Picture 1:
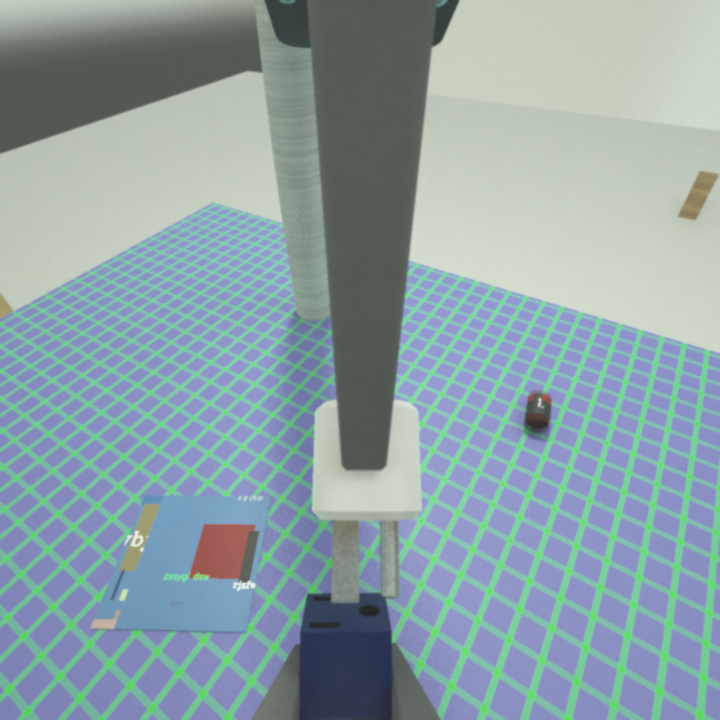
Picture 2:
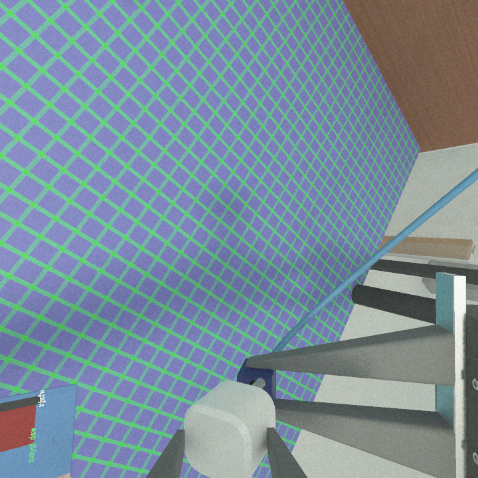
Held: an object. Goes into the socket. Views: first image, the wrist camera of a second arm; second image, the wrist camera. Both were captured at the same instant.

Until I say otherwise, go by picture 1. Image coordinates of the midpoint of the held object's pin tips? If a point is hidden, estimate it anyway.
x=366, y=597
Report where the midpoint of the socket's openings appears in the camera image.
x=346, y=610
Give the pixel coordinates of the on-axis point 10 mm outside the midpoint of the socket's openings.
x=346, y=570
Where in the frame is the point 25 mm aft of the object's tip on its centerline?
x=366, y=489
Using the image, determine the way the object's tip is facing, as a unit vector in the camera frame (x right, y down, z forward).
[0.00, 0.95, -0.30]
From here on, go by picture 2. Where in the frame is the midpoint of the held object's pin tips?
x=261, y=393
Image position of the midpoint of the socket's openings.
x=254, y=396
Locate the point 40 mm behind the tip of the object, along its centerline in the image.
x=221, y=438
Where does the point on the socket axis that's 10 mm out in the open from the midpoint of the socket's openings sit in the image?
x=250, y=406
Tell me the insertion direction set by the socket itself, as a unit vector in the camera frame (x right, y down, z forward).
[0.21, 0.02, 0.98]
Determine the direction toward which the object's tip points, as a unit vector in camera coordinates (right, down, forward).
[0.46, 0.02, 0.89]
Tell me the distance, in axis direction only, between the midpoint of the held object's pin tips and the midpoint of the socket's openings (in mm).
5.6 mm
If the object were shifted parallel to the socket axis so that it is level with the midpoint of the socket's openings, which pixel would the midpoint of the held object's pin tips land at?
x=262, y=388
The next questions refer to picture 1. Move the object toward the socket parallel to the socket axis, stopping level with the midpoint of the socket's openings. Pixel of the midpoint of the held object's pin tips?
x=366, y=620
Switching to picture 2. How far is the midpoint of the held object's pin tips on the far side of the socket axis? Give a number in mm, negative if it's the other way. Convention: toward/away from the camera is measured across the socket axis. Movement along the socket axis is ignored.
-6.1
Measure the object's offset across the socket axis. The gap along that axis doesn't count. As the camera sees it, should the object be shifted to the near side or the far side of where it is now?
the far side
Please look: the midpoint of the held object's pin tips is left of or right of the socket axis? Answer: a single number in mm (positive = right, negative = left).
3.1
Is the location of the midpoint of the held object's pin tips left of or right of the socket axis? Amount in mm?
Right, 3.1 mm
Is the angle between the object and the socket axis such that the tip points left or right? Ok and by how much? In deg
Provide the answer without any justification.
Right, 15 degrees
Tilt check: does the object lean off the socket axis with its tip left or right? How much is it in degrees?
Right, 15 degrees
